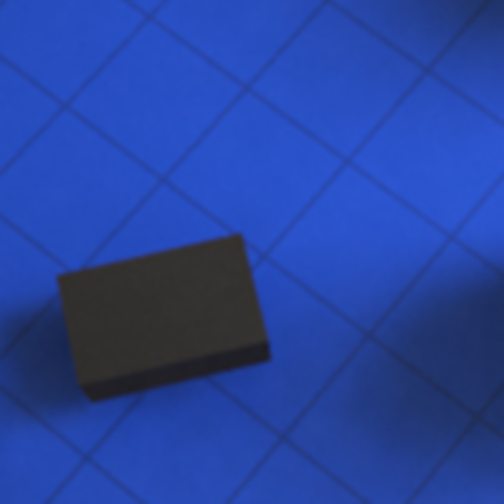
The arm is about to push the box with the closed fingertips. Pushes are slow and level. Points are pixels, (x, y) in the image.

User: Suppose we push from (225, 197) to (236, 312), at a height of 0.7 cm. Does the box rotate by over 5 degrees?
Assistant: Yes
